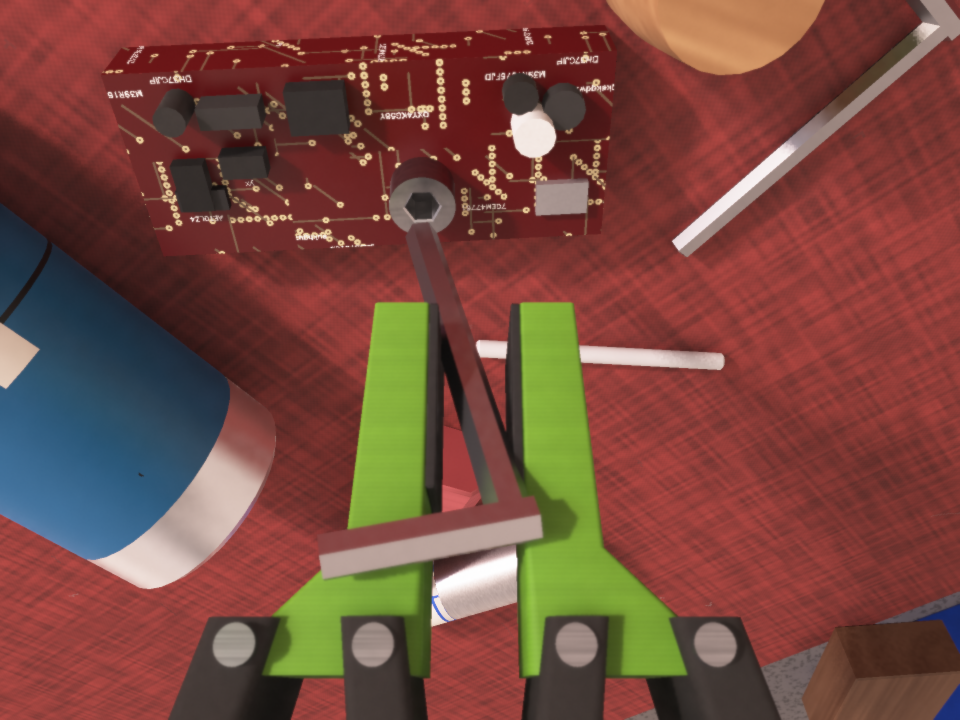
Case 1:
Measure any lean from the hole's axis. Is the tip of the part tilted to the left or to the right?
The tip is tilted to the left.
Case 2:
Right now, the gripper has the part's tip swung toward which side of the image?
Left
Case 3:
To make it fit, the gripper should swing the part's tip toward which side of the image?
Right
